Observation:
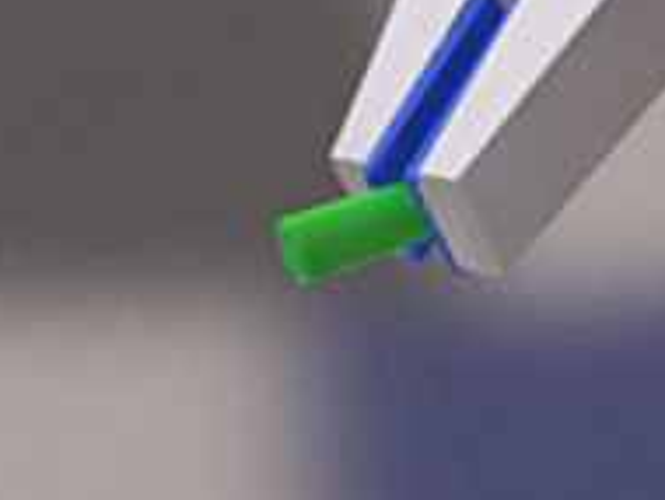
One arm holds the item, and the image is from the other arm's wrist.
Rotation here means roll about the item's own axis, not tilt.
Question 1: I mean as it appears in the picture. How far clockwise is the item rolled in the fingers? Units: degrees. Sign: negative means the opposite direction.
-29.2
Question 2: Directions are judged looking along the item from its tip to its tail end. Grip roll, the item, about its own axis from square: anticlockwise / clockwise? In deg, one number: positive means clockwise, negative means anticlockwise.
-29.2
